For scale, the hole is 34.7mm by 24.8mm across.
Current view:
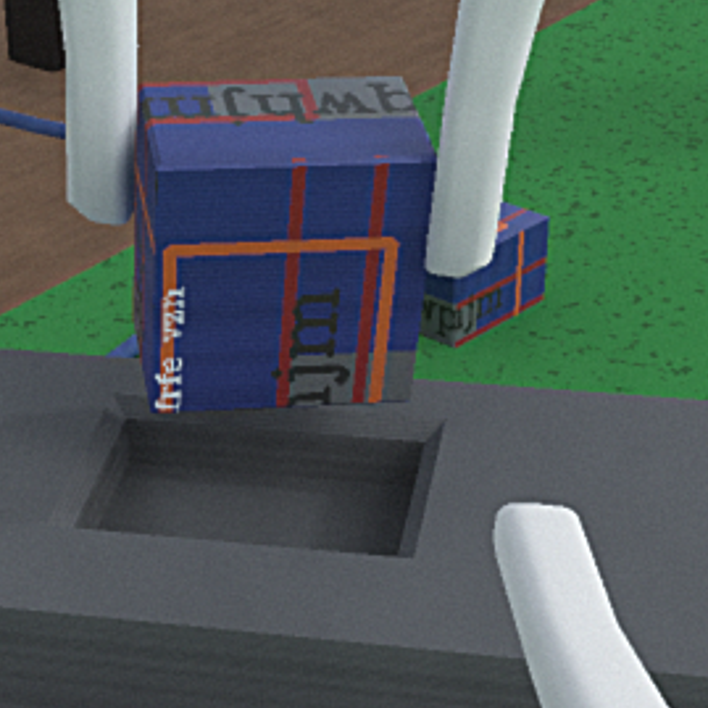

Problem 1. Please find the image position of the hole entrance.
(252, 470)
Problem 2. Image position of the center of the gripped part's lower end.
(268, 363)
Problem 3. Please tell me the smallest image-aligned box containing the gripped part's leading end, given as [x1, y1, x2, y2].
[138, 316, 403, 413]
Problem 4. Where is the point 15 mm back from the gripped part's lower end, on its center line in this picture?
(276, 243)
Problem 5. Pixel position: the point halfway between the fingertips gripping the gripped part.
(277, 238)
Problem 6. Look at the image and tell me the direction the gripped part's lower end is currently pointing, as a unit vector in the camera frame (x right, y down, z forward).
[-0.03, 0.76, 0.65]
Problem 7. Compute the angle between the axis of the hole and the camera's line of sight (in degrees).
59.0
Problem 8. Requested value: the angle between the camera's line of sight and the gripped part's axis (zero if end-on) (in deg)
56.4
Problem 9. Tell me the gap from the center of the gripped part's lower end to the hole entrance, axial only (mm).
8.8
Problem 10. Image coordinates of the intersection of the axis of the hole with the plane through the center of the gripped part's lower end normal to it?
(251, 399)
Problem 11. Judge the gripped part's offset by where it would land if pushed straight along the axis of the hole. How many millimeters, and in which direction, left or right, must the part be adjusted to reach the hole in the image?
1.9 mm, left
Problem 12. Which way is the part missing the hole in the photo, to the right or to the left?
It's missing it to the right.
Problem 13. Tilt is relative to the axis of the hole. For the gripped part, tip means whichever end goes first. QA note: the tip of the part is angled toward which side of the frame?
Left
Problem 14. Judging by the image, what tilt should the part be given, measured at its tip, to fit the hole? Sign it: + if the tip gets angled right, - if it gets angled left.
3.9°
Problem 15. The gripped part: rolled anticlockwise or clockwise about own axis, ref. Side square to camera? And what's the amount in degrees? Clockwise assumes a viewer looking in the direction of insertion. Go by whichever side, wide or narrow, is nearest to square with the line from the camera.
11.0° anticlockwise
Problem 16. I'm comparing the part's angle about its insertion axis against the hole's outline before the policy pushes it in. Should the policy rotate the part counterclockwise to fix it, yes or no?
No.
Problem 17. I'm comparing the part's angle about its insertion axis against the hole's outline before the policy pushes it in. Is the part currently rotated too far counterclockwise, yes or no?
Yes.
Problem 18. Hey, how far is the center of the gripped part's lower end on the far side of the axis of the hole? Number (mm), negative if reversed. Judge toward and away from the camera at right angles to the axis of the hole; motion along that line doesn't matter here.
+7.9
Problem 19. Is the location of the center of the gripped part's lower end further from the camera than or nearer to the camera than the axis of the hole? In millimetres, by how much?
7.9 mm further
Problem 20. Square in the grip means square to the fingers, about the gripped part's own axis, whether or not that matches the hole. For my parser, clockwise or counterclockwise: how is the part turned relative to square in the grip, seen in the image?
counterclockwise
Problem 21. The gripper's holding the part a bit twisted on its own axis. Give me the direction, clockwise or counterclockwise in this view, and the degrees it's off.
Counterclockwise, 20.9°
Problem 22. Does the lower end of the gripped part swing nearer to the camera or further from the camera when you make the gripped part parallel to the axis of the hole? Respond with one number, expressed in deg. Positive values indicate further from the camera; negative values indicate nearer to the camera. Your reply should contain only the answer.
-5.7
